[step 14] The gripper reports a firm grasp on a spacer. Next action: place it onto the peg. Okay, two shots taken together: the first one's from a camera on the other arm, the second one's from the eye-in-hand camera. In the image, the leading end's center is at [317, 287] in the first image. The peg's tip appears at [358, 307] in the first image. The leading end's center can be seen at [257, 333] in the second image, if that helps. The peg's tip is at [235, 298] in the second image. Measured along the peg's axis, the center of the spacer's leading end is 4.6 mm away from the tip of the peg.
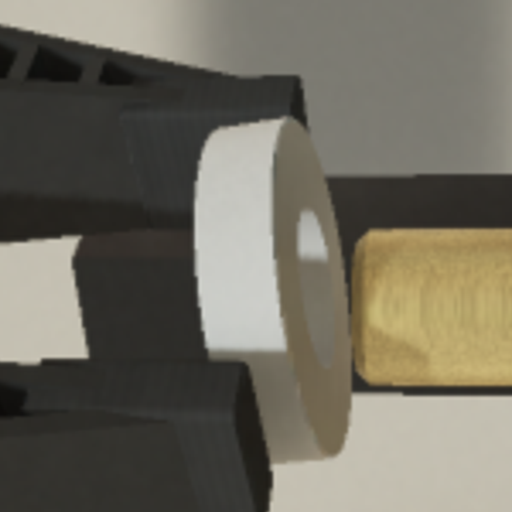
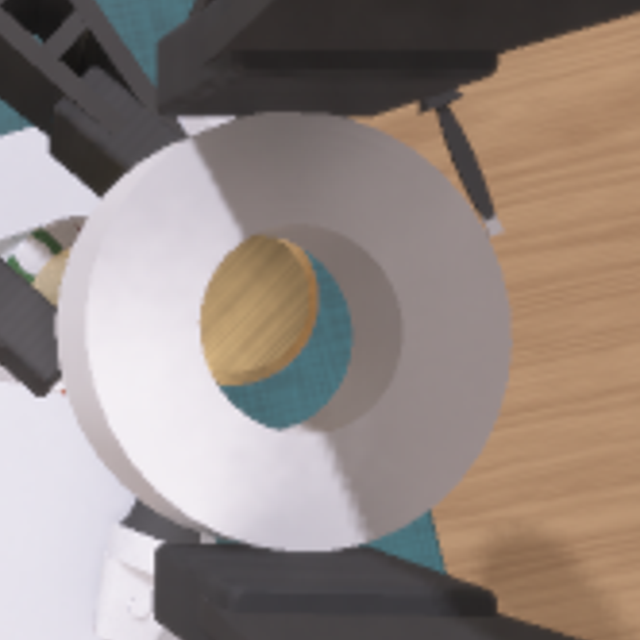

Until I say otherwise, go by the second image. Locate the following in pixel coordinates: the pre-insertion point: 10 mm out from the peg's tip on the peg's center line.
[276, 295]
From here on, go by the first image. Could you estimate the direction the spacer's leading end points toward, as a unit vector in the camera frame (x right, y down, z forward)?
[0.96, -0.12, -0.25]
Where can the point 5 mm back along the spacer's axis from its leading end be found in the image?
[271, 293]
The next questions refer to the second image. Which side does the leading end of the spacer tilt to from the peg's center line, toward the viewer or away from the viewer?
Toward
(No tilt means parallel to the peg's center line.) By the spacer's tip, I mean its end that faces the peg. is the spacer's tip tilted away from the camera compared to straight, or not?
no
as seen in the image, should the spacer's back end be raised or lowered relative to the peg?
it should be lowered.
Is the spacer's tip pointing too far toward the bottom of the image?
Yes
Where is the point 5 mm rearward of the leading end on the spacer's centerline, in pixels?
[285, 330]
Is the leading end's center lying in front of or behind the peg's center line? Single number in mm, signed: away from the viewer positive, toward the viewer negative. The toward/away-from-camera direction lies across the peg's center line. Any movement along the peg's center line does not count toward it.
0
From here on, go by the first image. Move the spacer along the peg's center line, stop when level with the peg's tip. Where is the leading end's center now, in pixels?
[361, 287]
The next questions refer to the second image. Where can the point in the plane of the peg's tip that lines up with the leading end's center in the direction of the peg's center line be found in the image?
[239, 333]
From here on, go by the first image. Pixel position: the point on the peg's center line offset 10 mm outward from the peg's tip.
[262, 307]
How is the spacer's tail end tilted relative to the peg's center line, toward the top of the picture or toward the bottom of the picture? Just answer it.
Down
